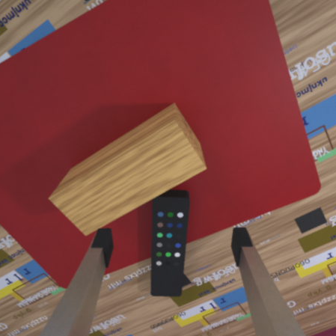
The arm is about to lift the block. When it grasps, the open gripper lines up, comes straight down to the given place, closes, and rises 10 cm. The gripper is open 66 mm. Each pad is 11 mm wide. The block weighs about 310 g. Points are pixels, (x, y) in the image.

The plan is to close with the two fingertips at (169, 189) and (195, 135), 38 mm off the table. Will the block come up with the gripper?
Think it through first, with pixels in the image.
Way in: clear.
The fingers overlap it by 27 mm from their tips.
They meet a corner or a slope.
That's too steep for friction to hold.
Answer: No.
